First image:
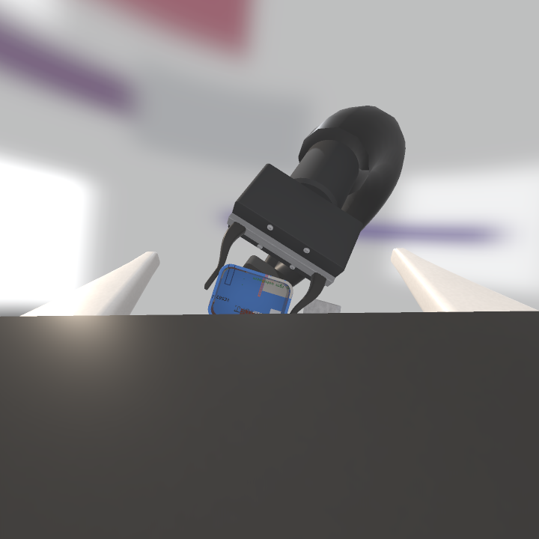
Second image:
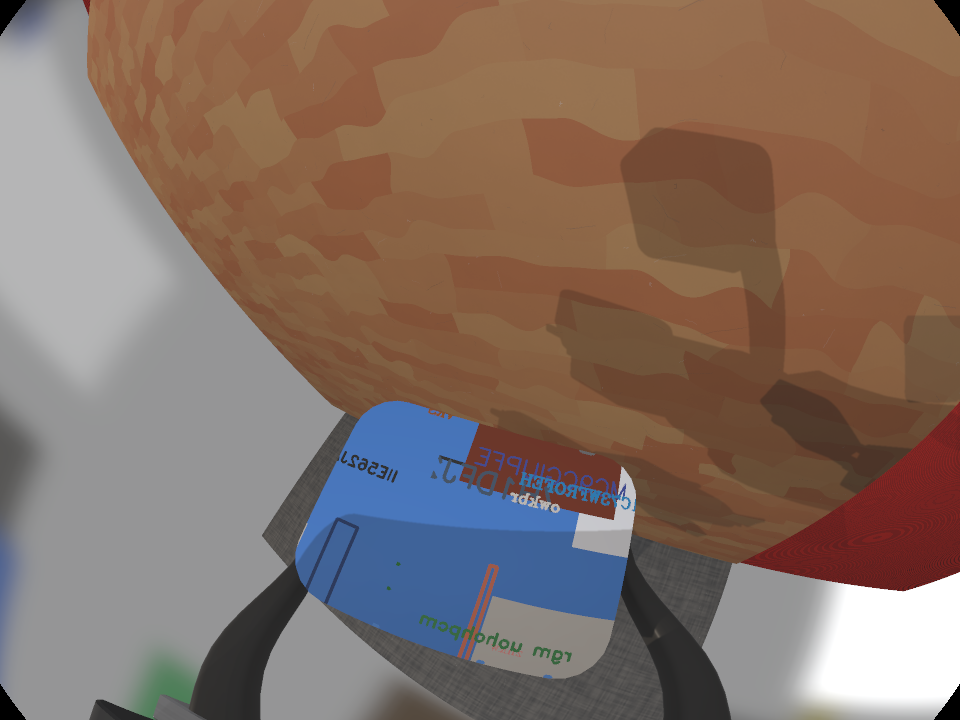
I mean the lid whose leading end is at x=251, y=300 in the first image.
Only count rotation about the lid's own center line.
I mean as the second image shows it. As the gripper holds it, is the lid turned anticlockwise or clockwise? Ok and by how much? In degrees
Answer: clockwise, 15 deg

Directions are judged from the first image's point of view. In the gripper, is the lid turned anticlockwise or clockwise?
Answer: anticlockwise

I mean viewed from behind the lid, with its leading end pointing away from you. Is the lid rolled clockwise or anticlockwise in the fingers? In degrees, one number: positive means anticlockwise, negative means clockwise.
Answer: -15

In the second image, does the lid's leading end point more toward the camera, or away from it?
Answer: away

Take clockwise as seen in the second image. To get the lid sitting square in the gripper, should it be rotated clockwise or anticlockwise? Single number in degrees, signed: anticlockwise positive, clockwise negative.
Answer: 15
